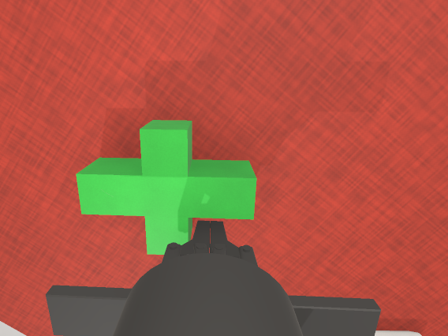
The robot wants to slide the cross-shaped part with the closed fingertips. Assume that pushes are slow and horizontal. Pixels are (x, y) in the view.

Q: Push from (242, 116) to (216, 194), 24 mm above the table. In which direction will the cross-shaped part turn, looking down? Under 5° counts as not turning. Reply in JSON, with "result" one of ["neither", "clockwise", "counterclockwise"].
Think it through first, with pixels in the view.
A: In the view, it goes mostly down.
The center of mass is at (170, 185). Projected to the push's height, it's at (168, 191).
The push's line passes right of the center of mass.
Pushing down, right of the center of mass, turns it clockwise.
Answer: {"result": "clockwise"}
